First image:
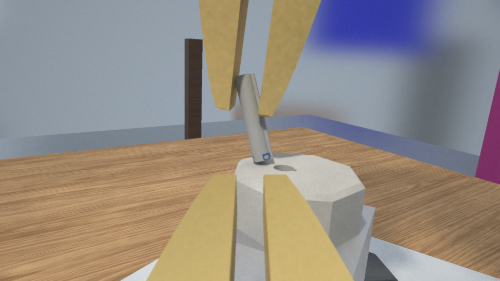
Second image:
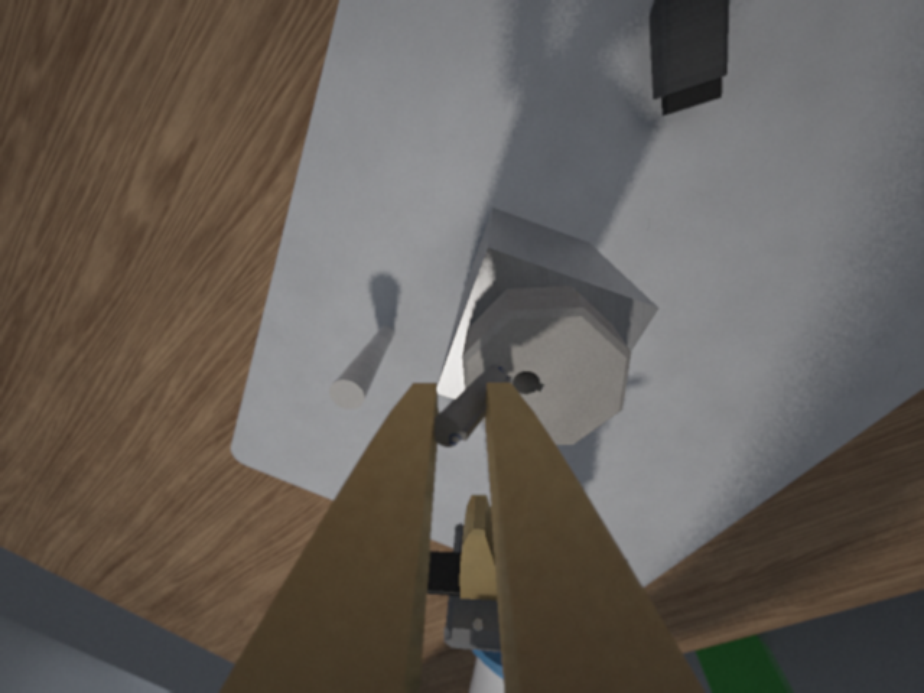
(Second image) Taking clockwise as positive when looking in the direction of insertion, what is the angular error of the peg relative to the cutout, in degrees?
-18.0°
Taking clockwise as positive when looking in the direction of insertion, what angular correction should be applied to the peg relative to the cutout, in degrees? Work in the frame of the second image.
18.0°
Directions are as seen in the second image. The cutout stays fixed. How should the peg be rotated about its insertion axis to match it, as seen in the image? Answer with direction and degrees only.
clockwise 18.0 degrees
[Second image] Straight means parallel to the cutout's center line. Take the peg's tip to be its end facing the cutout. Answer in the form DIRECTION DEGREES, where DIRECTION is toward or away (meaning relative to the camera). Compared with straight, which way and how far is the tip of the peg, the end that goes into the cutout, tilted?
away 13.2
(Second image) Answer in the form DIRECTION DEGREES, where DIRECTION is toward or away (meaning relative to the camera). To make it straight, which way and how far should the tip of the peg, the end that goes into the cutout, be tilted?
toward 13.2
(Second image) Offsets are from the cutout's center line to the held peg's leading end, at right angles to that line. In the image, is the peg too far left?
Yes
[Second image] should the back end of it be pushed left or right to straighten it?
right
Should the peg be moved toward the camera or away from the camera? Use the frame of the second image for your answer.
away from the camera
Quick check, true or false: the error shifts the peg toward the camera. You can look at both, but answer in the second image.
True
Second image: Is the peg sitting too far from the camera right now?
No
